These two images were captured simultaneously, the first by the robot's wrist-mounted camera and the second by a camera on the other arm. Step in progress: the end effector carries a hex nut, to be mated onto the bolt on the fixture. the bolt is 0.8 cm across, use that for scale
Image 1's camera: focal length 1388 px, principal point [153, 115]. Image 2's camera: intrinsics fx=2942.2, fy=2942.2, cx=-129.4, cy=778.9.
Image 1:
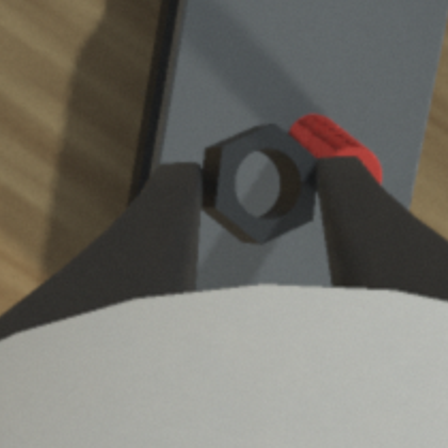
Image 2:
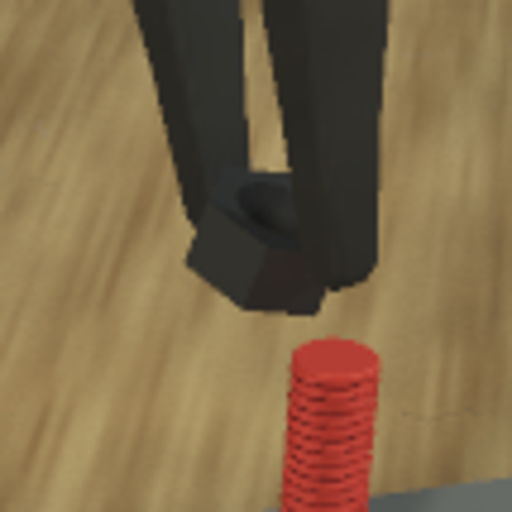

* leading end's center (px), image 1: [248, 184]
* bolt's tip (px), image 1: [352, 176]
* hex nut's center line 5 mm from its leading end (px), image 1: [262, 183]
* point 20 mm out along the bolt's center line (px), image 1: [390, 211]
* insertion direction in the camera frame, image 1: [-0.07, -0.16, 0.98]
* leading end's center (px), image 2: [256, 273]
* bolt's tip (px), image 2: [336, 356]
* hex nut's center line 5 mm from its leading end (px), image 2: [275, 227]
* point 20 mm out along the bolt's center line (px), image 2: [354, 138]
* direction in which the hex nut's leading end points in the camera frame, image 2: [-0.26, 0.71, 0.65]
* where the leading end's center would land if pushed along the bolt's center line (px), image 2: [254, 295]
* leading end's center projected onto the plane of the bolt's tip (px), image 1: [245, 180]

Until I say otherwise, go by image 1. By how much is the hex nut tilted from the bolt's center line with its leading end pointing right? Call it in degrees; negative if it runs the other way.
-13.4

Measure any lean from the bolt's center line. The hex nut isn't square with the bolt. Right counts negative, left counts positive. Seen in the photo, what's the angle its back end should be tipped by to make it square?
13.4°

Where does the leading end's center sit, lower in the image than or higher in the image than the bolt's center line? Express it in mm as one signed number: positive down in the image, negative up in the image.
0.3

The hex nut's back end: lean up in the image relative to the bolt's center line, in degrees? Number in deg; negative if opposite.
11.4

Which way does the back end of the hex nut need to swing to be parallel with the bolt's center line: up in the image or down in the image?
down

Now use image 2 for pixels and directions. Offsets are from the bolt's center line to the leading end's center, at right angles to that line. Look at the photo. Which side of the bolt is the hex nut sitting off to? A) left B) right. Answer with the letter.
A

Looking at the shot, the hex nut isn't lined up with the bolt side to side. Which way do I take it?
Right

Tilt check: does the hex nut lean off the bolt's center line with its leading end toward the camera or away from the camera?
away

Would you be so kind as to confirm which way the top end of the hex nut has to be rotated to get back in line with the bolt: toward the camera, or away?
Away

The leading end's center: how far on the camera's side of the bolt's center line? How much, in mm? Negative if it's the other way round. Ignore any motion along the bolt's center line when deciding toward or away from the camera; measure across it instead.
-11.6

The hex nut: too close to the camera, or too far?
Too far
